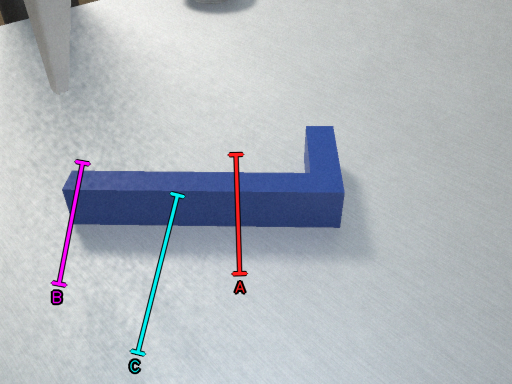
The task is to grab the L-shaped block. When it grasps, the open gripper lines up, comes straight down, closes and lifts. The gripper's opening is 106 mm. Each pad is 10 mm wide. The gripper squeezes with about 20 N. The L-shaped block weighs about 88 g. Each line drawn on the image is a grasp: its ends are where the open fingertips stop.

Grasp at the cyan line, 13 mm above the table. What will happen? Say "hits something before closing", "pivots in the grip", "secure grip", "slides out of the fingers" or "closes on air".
hits something before closing
